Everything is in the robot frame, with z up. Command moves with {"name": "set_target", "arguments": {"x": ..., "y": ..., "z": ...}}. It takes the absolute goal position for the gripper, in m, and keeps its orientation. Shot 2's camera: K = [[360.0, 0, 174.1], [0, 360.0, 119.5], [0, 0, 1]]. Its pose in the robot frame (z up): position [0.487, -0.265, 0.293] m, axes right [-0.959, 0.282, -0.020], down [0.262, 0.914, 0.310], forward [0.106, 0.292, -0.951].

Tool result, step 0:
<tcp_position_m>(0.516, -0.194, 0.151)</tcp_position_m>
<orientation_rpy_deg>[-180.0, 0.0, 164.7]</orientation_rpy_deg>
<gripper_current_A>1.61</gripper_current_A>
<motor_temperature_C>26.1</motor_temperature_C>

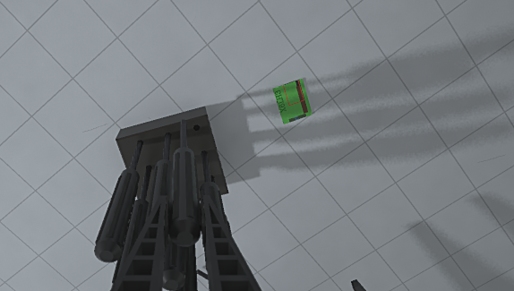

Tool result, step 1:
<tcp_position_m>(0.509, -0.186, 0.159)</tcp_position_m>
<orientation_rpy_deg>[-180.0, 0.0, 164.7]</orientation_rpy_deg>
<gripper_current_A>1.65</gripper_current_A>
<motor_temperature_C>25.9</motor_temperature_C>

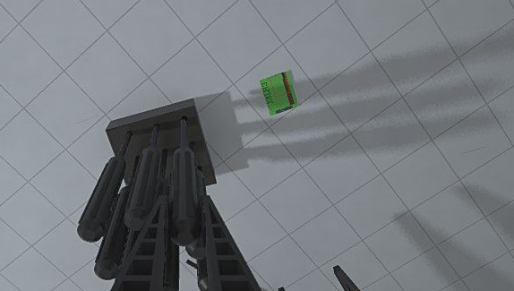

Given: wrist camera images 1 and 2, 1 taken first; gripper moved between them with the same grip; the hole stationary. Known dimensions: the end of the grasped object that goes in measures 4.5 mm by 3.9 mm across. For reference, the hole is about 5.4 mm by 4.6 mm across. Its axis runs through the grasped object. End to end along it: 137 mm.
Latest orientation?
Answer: [-180.0, 0.0, 164.7]
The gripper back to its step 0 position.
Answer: {"name": "set_target", "arguments": {"x": 0.516, "y": -0.194, "z": 0.151}}
